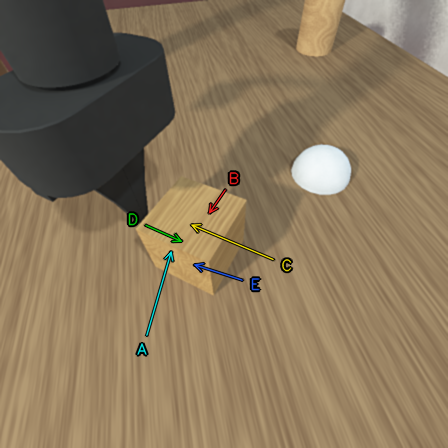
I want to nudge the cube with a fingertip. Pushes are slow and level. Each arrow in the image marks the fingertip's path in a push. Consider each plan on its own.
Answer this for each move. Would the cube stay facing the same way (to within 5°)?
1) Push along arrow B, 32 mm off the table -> Yes
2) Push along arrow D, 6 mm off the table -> Yes
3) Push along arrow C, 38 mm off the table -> Yes
